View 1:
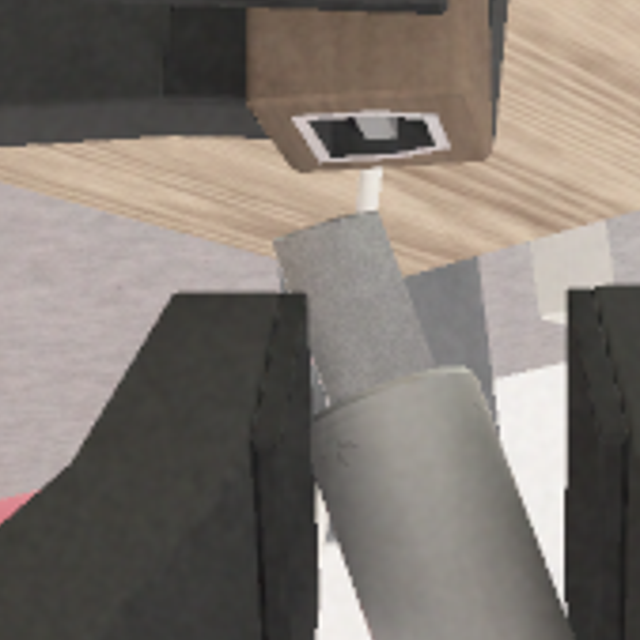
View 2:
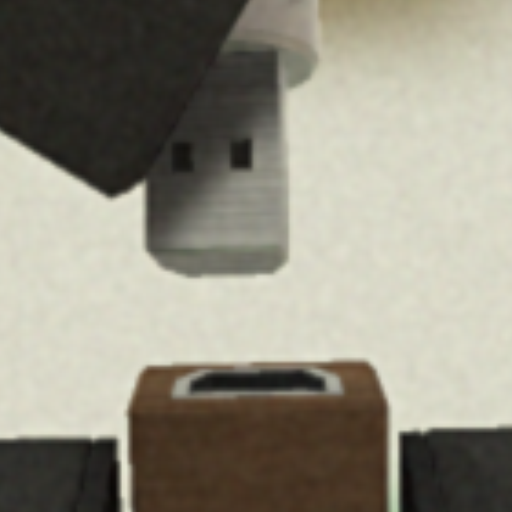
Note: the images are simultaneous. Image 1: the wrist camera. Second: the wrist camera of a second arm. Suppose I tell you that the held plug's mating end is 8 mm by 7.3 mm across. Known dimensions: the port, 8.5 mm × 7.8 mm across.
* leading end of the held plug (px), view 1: (327, 238)
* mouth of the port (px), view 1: (374, 135)
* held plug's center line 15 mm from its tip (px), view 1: (401, 443)
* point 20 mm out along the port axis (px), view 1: (377, 419)
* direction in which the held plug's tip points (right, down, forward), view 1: [-0.33, -0.91, 0.24]
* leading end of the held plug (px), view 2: (221, 264)
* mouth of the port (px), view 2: (257, 381)
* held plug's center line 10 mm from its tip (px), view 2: (220, 102)
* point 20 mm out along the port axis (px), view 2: (249, 55)
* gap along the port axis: 7.8 mm
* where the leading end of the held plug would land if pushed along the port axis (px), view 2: (225, 391)
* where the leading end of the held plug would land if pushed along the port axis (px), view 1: (326, 129)

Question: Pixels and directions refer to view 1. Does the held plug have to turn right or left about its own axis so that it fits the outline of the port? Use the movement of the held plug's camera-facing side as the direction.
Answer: left

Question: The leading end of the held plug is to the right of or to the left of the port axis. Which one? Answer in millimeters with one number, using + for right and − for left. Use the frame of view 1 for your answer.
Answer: -3.3

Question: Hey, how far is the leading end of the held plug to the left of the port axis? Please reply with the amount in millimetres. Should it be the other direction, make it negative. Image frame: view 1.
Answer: 3.3

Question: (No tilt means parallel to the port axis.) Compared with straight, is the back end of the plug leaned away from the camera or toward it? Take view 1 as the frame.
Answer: Toward the camera

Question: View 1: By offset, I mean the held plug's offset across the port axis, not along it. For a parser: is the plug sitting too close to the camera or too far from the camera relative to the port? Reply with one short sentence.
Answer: It is too close to the camera.

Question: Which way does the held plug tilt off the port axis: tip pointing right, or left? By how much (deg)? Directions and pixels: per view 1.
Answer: 19 degrees left

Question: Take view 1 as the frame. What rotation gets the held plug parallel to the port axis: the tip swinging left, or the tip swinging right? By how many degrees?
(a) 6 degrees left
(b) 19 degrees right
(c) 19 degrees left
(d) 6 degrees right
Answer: b

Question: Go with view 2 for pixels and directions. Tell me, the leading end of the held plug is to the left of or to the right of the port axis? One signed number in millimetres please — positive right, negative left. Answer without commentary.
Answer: -2.0

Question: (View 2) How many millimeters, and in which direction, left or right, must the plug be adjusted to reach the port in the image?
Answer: 2.0 mm, right

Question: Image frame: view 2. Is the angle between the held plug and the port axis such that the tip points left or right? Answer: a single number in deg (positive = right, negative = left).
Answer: -1

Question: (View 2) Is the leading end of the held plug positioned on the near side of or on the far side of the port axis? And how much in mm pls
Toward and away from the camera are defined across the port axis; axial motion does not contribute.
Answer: 2.9 mm to the near side

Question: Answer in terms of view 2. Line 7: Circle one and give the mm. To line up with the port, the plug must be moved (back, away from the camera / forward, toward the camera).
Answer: Back, away from the camera, 2.9 mm
